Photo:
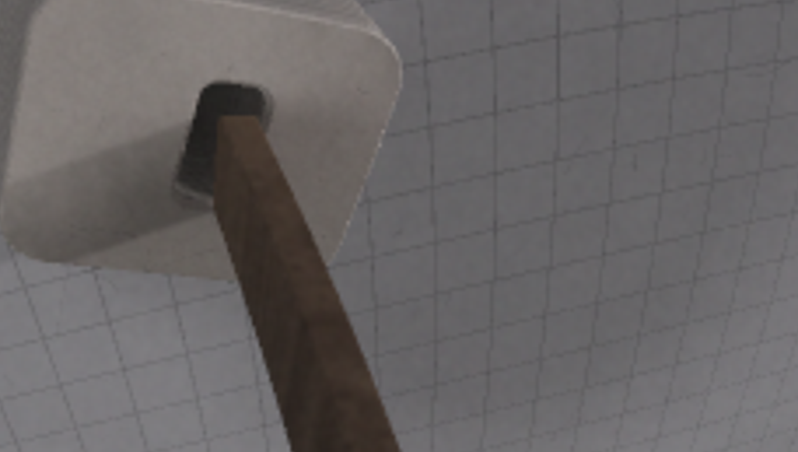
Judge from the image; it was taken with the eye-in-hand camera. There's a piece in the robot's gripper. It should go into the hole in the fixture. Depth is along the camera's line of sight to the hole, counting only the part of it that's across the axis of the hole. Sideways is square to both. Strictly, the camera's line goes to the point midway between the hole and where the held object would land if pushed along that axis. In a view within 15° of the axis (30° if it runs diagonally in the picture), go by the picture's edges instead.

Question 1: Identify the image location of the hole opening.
(221, 148)

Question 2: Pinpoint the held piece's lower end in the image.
(233, 162)

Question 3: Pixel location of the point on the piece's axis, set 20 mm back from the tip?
(270, 252)

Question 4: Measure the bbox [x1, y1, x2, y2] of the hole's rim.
[173, 82, 271, 209]

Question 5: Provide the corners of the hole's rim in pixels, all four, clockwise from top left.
(205, 82), (271, 93), (235, 209), (173, 201)

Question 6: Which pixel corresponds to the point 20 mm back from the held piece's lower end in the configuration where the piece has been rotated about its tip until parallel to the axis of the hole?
(273, 254)

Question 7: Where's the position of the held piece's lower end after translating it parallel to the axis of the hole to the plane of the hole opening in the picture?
(231, 157)

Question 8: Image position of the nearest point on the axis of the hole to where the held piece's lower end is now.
(223, 153)

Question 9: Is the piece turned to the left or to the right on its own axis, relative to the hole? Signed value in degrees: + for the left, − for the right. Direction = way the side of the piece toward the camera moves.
11.5

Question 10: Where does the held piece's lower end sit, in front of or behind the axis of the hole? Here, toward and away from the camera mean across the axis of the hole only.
Behind

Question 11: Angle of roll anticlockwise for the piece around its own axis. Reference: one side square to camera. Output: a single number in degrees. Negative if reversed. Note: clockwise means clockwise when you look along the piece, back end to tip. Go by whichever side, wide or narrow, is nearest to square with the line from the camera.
-23.3

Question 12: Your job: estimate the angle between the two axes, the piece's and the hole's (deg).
1.4
